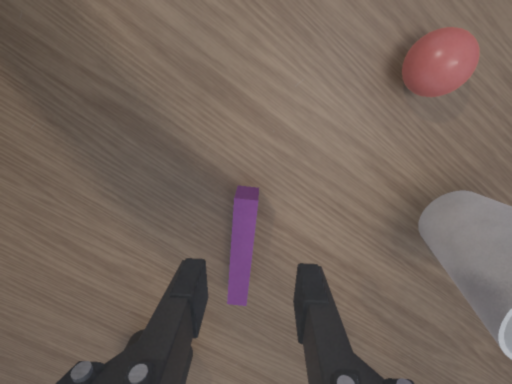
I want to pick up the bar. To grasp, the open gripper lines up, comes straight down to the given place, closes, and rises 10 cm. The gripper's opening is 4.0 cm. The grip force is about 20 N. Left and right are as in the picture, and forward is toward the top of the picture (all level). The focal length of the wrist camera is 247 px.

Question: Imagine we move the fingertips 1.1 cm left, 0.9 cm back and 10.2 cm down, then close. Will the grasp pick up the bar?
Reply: No.

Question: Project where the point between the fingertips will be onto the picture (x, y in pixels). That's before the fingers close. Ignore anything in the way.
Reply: (245, 198)

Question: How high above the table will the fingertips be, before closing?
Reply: 3.1 cm

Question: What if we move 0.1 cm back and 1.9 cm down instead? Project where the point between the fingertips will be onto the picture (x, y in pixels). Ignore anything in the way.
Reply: (253, 255)

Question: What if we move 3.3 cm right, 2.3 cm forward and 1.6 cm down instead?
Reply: (321, 220)

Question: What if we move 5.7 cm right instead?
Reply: (378, 285)

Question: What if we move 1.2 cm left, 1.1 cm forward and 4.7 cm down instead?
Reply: (235, 209)
